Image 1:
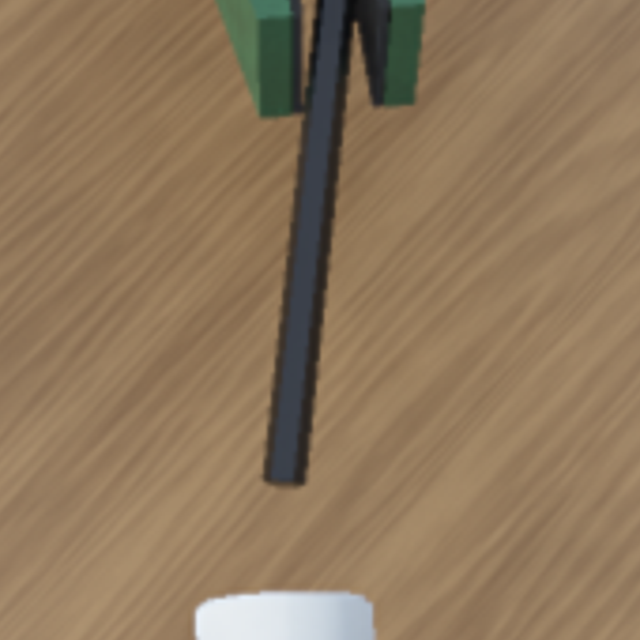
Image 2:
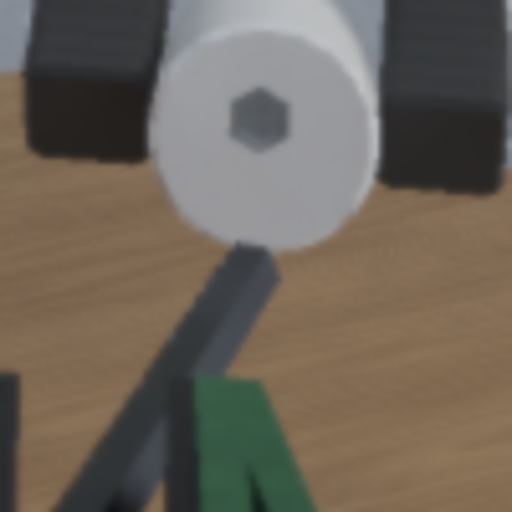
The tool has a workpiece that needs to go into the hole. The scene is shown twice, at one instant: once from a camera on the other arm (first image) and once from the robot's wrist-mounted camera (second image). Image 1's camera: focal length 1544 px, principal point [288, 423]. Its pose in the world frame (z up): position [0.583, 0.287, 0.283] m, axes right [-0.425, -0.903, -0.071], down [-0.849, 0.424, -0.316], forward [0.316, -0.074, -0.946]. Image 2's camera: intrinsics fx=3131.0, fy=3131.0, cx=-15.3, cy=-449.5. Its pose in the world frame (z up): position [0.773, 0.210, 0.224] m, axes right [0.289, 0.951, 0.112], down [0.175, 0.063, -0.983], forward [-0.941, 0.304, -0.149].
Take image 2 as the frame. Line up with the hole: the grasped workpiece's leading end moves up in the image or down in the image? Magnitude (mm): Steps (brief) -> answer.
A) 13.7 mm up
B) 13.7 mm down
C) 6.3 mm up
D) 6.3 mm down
Tip at [249, 271], hole at [259, 120]
Gap along the axis ≈ 10.3 mm
Pushed straight in, it lands at [252, 224]
Its miss has a component of 104.7 px down in the image
Scale that way ≈ 16.71 px/mm
Offset = 104.7 / 16.71 = 6.3 mm
So: C
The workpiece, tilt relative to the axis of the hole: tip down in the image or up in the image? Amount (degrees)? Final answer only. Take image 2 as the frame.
0°
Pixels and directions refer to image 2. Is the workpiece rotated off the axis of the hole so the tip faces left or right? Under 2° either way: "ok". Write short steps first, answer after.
Tip at [249, 271]
30 mm back along its center line: [146, 433]
If it were straight, that would be at [238, 443]
The difference has a component of 91.6 px left
At about 21.46 px/mm, that's 91.6 / 21.46 = 4.3 mm
Its rear end leans asin(4.3 / 30) = 8° that way, so its tip points right
So: Right
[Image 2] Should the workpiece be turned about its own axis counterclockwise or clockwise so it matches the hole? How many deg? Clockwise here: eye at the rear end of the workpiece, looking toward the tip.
Clockwise, 23°
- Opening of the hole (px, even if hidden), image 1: [288, 600]
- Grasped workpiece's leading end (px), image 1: [283, 484]
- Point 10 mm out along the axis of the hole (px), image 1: [283, 473]
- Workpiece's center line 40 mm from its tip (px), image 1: [331, 42]
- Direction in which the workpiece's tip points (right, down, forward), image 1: [-0.11, 0.97, -0.22]
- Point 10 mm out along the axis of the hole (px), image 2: [256, 159]
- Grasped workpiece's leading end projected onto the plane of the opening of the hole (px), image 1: [288, 609]
